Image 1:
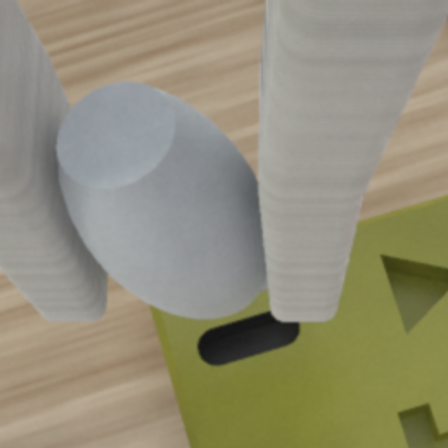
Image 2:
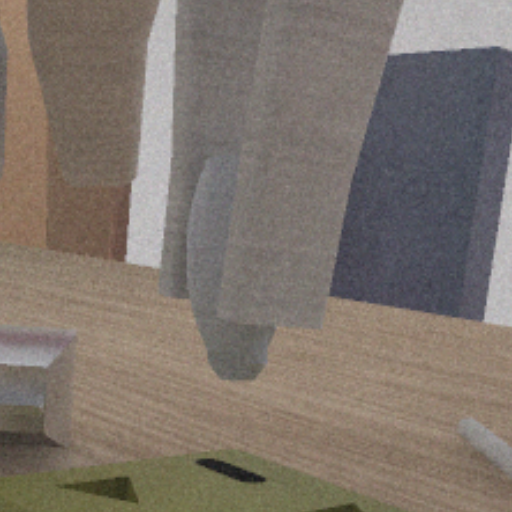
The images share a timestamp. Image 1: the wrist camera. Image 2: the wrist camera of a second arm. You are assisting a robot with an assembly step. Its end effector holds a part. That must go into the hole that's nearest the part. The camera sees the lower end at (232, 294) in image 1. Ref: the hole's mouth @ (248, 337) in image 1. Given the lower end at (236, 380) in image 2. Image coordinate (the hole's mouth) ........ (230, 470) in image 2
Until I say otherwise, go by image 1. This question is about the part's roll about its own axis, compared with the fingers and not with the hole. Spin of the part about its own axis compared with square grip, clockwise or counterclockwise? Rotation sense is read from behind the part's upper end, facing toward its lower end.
Counterclockwise
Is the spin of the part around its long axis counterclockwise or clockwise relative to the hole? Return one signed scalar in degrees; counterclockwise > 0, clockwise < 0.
-3
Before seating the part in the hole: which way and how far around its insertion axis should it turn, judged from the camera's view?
counterclockwise 3°
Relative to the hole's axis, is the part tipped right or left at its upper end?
Left
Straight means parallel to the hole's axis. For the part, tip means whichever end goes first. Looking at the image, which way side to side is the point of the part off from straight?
Right
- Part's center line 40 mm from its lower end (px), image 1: (136, 163)
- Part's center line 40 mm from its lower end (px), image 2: (236, 187)
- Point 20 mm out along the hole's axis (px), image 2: (239, 379)
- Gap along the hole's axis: 19.6 mm
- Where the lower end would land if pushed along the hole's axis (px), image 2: (227, 469)
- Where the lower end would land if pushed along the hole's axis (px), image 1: (244, 338)
